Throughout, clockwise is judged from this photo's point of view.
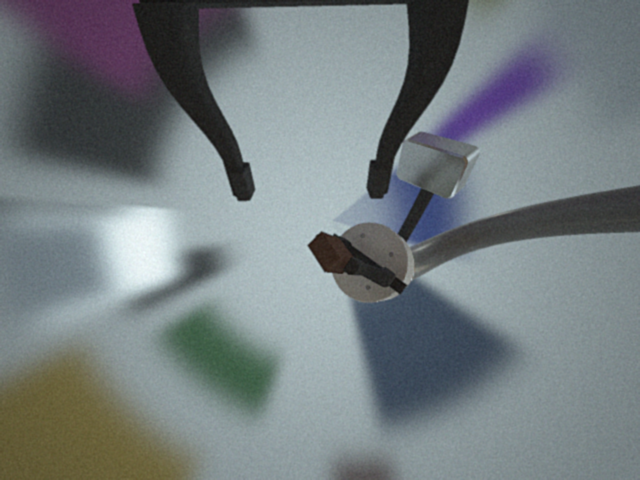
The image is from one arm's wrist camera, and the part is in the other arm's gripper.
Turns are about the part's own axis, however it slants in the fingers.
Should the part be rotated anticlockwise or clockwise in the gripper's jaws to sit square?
Anticlockwise
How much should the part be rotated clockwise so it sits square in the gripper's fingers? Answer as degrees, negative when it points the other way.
-16.1
